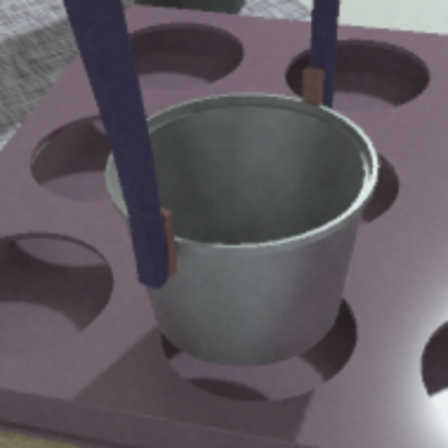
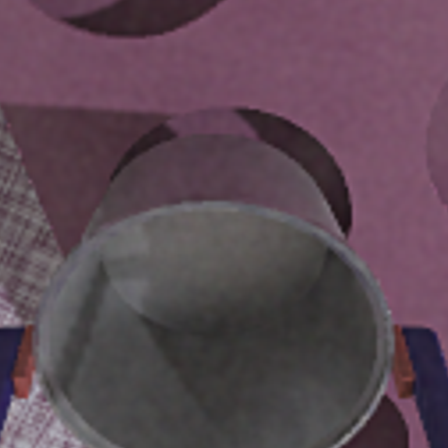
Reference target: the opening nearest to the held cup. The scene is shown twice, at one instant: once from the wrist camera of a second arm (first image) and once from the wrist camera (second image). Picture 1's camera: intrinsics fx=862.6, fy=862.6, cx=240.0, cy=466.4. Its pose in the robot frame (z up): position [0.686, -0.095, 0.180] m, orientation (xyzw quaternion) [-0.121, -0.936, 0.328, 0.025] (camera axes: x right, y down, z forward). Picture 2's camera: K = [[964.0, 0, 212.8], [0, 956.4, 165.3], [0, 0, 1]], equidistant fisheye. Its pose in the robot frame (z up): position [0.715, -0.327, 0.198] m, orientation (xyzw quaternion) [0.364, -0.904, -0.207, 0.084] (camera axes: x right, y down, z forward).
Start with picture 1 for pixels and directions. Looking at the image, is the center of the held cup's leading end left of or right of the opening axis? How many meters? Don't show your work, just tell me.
0.003 m left

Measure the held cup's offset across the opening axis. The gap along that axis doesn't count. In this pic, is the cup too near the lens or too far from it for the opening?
Too near

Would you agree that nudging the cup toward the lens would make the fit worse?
Yes

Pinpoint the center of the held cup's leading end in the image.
(246, 300)

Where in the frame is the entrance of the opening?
(258, 329)

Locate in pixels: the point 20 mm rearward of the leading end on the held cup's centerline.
(243, 234)

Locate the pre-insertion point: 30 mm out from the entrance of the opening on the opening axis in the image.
(256, 234)

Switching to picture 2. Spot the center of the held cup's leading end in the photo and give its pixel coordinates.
(213, 241)

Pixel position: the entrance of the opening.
(227, 221)

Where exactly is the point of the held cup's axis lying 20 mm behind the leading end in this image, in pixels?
(213, 297)

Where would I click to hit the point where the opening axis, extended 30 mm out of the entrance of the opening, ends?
(229, 302)

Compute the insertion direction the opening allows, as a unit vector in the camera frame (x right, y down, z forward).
[0.00, -0.44, 0.90]

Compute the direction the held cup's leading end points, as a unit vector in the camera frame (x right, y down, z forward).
[0.00, -0.43, 0.90]

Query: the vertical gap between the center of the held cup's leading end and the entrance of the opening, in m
0.011

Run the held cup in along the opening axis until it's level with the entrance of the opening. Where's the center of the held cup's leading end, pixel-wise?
(213, 214)

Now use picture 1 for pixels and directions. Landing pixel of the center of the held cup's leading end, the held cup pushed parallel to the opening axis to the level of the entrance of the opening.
(247, 333)

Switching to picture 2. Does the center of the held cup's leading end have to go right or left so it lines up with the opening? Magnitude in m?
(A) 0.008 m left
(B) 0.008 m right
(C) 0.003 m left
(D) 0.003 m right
D

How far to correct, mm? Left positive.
-3 mm
